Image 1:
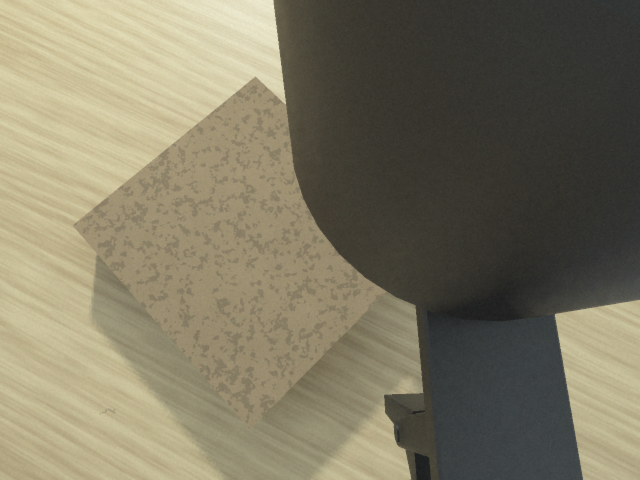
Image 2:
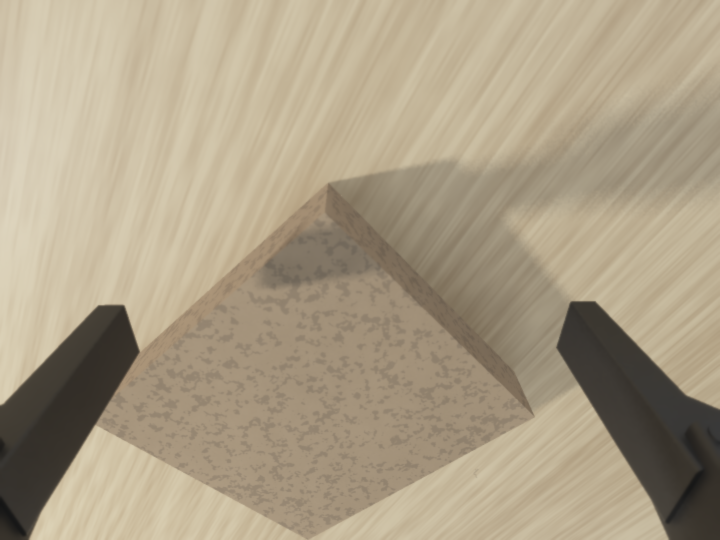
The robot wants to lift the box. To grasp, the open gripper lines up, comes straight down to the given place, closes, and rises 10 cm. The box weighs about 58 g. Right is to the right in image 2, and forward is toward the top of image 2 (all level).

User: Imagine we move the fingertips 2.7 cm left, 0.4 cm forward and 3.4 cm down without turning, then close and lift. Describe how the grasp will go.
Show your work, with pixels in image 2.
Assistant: Open fingertips: (84, 245) and (426, 244)
Their height above the table: 0.7 cm
Way in: clear.
The fingers overlap it by 1.4 cm from their tips.
They meet a corner or a slope.
That's too steep for friction to hold.
Answer: It slips out as the fingers close.
